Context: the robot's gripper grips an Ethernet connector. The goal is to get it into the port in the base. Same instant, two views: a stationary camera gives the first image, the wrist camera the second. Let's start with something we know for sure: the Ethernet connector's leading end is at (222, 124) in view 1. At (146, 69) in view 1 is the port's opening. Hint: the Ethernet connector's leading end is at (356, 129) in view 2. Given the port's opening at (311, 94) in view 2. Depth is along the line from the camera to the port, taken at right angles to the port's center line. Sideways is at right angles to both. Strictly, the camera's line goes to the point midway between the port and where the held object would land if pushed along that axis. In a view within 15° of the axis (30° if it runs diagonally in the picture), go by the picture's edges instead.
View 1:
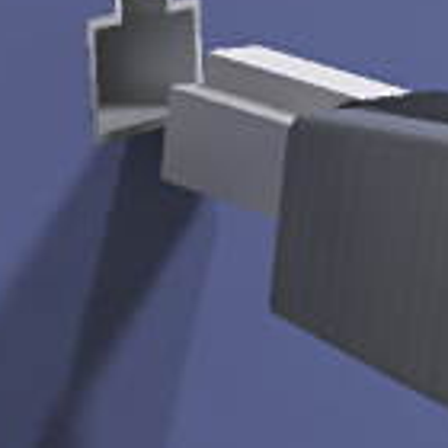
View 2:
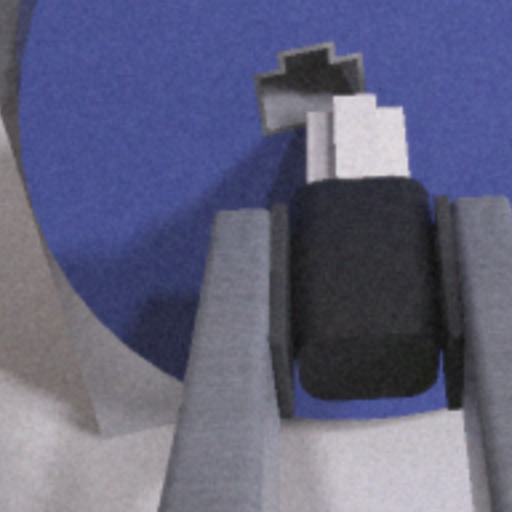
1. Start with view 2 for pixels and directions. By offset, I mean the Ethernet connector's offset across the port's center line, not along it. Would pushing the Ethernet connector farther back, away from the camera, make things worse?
Yes
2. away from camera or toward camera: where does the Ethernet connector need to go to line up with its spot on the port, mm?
toward camera, 5 mm
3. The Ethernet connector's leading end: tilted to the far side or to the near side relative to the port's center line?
Near side
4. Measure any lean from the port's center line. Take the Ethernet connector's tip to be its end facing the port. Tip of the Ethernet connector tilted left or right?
Right
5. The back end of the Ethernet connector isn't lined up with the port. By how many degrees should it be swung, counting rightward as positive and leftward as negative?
+14°
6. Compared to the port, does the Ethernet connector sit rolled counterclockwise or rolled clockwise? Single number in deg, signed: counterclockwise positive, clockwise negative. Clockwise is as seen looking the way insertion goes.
-2
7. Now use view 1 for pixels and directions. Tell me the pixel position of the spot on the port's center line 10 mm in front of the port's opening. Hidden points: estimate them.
(268, 75)
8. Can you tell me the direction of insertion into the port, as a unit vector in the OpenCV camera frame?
[-0.82, -0.10, 0.56]
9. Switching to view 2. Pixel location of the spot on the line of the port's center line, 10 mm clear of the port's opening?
(328, 133)
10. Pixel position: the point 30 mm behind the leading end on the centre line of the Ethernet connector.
(365, 305)
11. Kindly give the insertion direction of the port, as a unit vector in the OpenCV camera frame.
[-0.20, -0.59, 0.78]
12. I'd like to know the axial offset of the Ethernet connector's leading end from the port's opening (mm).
3 mm
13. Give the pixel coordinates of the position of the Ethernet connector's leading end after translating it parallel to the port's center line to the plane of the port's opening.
(350, 118)
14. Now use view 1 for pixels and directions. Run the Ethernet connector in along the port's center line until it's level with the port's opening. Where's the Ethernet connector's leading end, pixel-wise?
(185, 122)
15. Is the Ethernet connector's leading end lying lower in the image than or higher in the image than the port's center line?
Lower
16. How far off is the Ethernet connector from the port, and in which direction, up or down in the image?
4 mm down
